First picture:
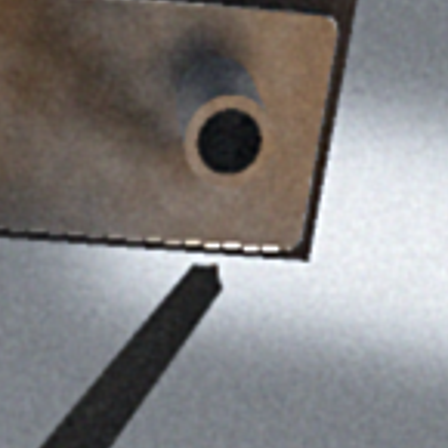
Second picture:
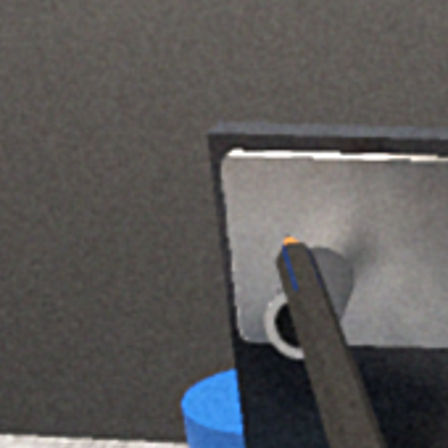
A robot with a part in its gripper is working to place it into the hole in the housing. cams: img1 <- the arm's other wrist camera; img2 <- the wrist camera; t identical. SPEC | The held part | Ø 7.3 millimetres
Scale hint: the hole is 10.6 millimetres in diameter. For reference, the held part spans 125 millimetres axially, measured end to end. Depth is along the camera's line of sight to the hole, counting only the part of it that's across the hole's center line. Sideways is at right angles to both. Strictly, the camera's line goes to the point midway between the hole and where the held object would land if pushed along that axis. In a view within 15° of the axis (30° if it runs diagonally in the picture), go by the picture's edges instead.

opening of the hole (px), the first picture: (229,142)
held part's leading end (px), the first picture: (216,265)
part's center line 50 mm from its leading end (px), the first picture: (144,358)
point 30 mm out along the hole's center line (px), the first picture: (247,197)
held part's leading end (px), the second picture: (287,237)
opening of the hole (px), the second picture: (300,325)
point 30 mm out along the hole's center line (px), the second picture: (273,384)
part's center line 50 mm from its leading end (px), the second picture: (324,347)
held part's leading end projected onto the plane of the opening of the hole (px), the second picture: (292,230)
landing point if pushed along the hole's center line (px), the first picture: (214,256)
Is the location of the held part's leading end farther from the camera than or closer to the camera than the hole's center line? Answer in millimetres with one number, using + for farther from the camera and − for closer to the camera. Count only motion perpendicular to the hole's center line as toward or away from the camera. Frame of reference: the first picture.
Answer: 17.5
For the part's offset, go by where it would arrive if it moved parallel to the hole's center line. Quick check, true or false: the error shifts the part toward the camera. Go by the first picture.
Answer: False
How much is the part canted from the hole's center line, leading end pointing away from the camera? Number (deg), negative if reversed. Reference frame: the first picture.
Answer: 9
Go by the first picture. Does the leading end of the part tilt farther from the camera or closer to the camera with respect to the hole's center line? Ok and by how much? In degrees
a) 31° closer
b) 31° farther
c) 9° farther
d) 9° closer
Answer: c
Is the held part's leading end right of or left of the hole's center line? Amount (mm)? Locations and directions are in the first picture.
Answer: left, 7.2 mm
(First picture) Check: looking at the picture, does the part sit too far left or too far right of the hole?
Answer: Too far left
